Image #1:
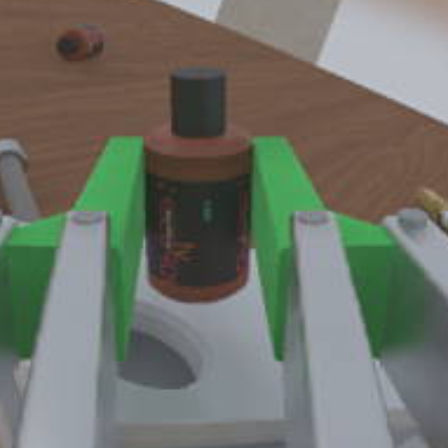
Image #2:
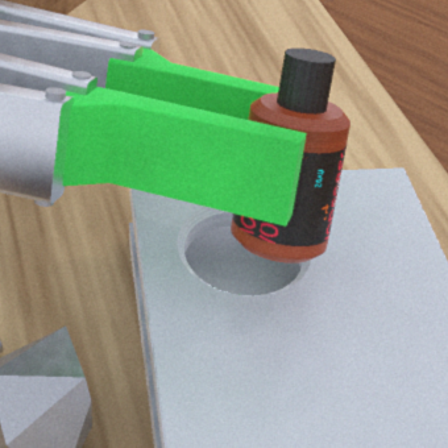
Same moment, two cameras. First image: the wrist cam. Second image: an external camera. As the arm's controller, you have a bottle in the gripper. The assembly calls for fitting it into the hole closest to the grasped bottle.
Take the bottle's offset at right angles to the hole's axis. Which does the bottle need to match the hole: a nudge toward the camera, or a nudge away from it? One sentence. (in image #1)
It needs a nudge toward the camera.
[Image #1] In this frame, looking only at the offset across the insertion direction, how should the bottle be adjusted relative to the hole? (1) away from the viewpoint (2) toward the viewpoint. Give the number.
2
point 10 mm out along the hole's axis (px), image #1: (155, 301)
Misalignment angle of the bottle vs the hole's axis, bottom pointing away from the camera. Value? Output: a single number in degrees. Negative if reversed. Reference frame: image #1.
3
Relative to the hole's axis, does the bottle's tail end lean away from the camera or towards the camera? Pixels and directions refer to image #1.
towards
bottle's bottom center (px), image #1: (198, 283)
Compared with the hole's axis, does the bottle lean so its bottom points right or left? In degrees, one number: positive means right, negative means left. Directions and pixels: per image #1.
19
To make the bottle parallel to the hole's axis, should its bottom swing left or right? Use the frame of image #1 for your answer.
left
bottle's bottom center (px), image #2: (276, 244)
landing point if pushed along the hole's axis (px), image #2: (272, 280)
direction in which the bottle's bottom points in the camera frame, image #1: [0.00, 0.95, 0.30]
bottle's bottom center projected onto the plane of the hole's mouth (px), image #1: (180, 328)
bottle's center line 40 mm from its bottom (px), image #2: (305, 83)
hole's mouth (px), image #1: (141, 339)
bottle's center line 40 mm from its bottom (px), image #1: (198, 105)
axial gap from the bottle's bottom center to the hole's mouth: 1.2 cm
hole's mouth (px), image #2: (243, 246)
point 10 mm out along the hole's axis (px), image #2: (246, 216)
